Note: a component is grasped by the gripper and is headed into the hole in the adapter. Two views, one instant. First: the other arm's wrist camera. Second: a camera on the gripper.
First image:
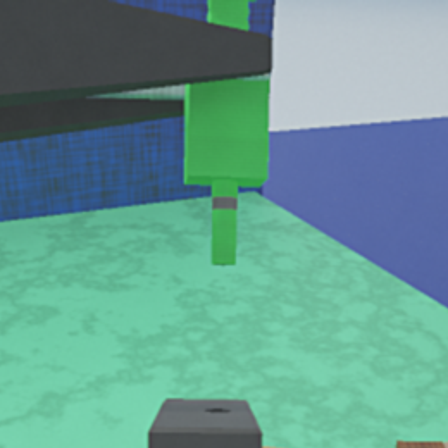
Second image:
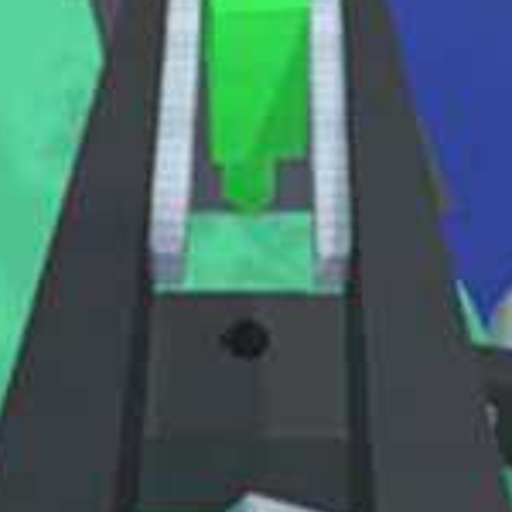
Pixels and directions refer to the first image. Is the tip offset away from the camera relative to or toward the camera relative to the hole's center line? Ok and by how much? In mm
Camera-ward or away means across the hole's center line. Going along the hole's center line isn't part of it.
0.0 mm
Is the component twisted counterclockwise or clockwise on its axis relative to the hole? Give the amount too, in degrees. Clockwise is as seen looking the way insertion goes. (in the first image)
6 degrees counterclockwise
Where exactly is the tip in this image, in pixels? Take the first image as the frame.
(223, 264)
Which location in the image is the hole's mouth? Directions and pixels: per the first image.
(217, 410)
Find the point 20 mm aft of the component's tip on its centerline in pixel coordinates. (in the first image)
(225, 137)
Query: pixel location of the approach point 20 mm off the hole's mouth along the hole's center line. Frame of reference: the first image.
(219, 290)
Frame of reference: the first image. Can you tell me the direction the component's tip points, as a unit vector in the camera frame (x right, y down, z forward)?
[-0.02, 0.99, 0.13]
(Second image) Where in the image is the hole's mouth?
(248, 339)
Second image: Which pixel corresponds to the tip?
(251, 193)
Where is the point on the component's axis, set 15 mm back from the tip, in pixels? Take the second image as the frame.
(253, 89)
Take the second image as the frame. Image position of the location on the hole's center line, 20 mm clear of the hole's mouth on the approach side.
(250, 224)
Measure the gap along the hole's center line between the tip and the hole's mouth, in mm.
24.1
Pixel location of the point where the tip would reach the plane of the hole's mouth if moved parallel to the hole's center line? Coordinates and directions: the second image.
(248, 334)
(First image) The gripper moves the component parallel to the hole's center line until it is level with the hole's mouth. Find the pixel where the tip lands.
(220, 410)
